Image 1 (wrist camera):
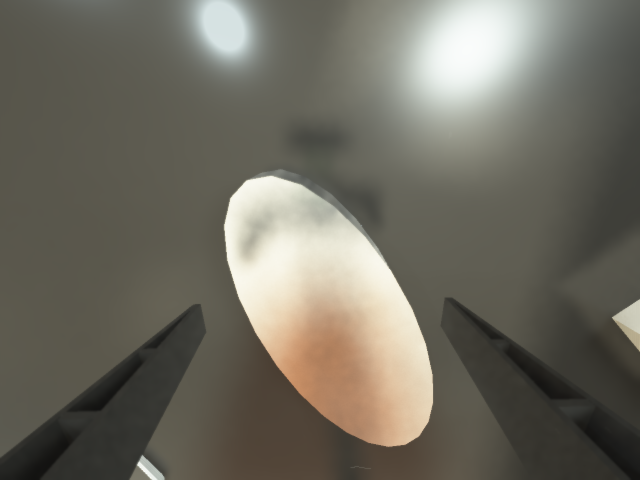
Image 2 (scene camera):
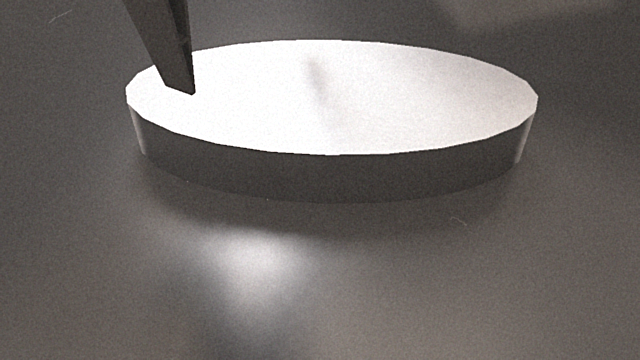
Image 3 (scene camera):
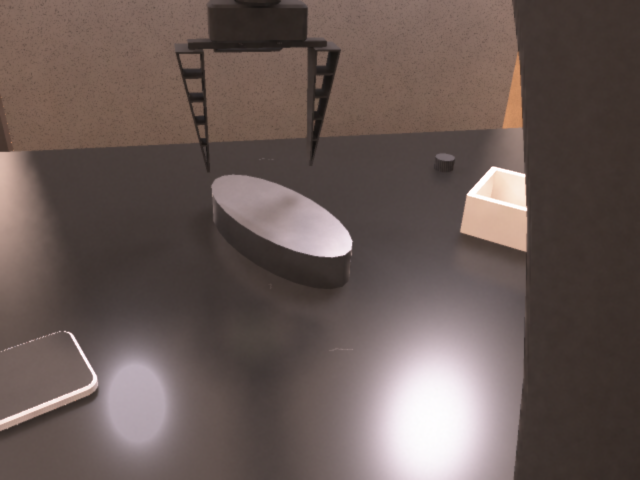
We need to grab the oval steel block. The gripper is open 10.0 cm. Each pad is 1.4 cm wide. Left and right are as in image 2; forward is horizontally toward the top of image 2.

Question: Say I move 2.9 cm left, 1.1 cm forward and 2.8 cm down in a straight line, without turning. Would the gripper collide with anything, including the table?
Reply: No
